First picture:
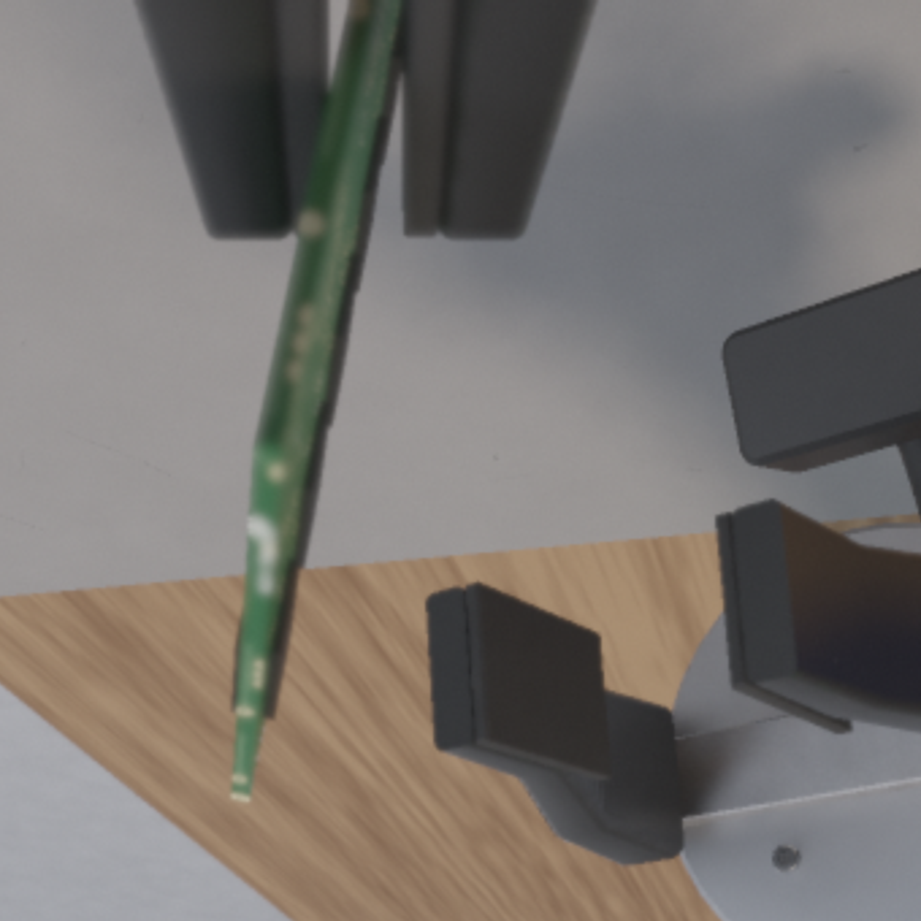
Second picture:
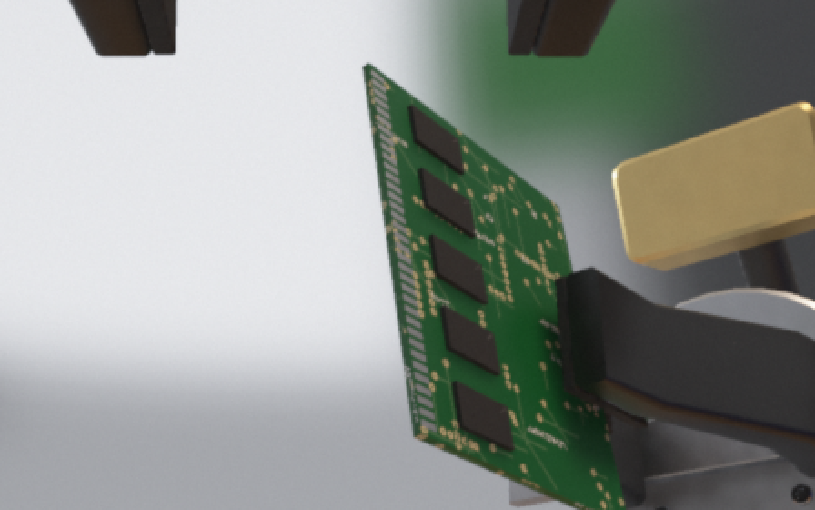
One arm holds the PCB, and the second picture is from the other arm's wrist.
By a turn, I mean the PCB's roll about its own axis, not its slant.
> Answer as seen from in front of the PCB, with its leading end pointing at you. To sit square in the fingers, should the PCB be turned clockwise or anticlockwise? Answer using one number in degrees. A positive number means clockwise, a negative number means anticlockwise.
10
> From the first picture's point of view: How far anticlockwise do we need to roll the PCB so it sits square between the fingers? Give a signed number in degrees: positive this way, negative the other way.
10
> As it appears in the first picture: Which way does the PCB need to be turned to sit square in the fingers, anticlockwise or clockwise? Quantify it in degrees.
anticlockwise, 10 degrees
